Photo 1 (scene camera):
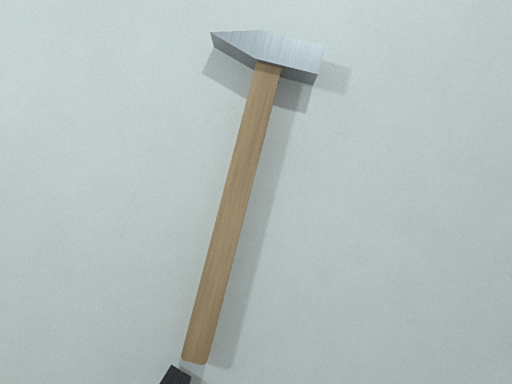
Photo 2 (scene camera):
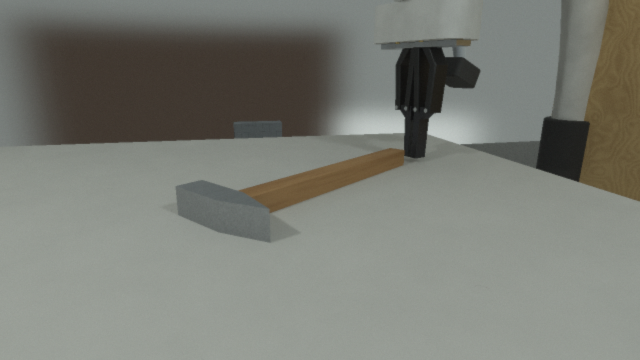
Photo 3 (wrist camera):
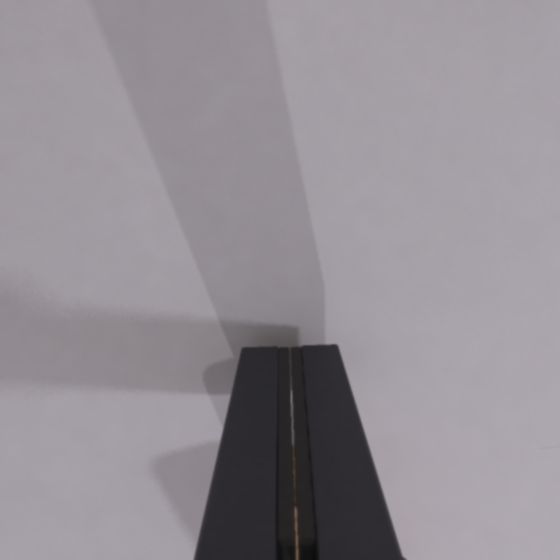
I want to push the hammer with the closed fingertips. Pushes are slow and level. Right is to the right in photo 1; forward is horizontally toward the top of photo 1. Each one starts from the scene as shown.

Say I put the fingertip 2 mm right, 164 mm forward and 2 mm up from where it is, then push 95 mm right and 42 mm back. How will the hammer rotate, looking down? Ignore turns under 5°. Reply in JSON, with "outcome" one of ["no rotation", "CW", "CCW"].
{"outcome": "CCW"}

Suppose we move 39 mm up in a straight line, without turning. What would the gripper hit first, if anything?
Nothing

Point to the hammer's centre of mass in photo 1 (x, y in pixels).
(269, 79)

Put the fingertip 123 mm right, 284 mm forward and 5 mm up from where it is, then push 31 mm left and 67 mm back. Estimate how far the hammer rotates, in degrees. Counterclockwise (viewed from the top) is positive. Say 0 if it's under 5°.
-43

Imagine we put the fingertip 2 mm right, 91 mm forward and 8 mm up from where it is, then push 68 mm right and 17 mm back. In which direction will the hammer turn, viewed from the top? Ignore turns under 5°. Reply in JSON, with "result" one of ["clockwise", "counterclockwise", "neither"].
{"result": "counterclockwise"}

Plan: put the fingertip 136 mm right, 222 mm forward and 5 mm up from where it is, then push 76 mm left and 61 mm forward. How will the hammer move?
It slides, and turns counterclockwise by about 55° (seen from above).

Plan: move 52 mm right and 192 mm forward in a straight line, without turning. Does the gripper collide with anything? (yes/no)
yes

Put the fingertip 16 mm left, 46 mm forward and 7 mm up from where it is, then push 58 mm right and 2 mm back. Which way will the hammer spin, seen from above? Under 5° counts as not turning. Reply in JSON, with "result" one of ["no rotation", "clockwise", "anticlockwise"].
{"result": "anticlockwise"}

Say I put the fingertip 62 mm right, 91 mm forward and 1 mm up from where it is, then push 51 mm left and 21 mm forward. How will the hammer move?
It slides, and turns clockwise by about 20° (seen from above).

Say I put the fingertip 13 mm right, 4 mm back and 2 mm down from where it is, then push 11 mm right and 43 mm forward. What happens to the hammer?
It slides along with almost no turn.

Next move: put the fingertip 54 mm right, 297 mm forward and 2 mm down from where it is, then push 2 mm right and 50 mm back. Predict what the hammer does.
It slides, and turns counterclockwise by about 20° (seen from above).
